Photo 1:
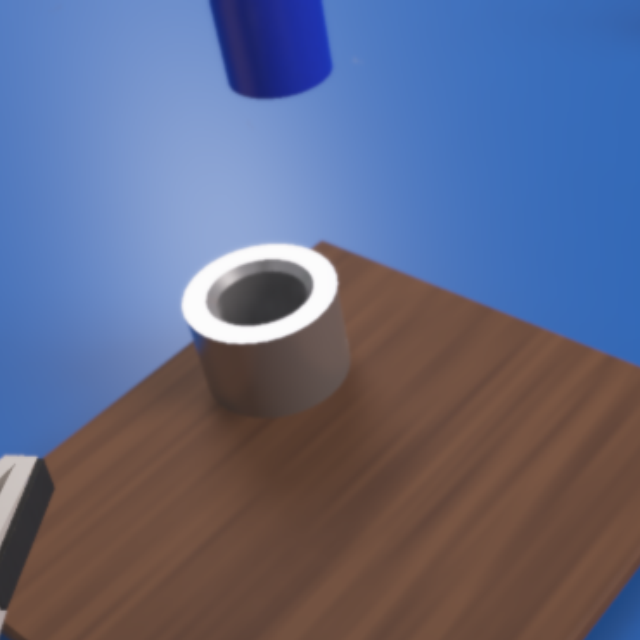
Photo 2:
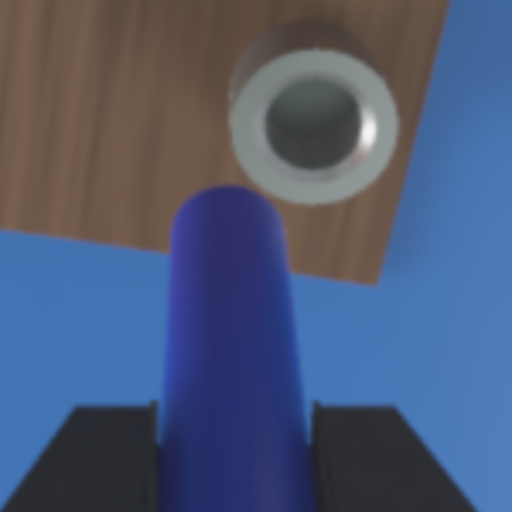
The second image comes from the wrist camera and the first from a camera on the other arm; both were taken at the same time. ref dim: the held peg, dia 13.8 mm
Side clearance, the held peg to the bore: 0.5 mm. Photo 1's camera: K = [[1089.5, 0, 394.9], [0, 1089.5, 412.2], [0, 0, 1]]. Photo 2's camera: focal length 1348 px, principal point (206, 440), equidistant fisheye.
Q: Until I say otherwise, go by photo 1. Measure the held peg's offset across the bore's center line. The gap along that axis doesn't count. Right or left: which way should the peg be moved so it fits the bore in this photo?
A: left
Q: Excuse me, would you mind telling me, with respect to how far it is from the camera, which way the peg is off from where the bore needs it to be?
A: Too near the camera
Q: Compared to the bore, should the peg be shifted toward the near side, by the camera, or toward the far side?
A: Toward the far side, 9.2 mm.
